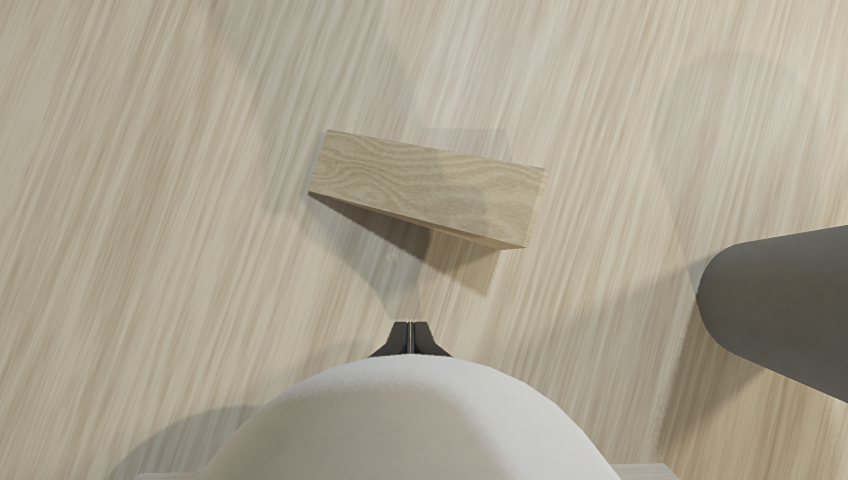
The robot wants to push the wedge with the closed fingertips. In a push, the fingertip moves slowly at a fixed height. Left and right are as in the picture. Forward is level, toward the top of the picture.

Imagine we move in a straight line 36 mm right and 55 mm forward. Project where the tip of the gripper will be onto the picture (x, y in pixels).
(489, 213)

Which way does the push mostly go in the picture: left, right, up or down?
up

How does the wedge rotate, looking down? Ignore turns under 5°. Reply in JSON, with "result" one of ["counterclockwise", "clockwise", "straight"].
{"result": "counterclockwise"}
